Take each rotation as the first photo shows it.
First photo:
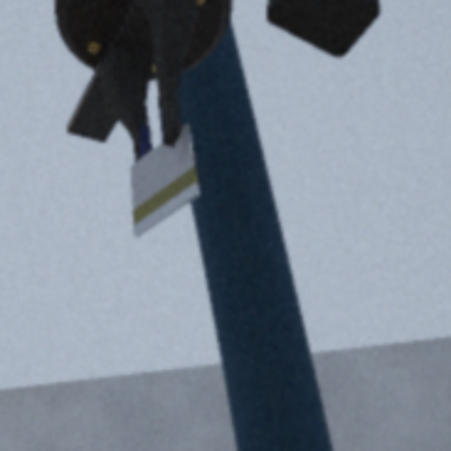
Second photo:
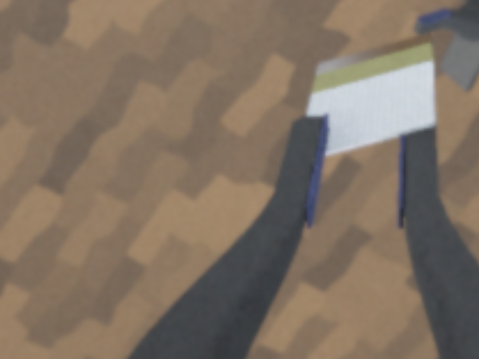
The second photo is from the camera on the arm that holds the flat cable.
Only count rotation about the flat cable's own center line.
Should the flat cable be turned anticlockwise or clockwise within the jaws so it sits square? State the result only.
Anticlockwise

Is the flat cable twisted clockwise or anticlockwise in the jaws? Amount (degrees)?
18° clockwise
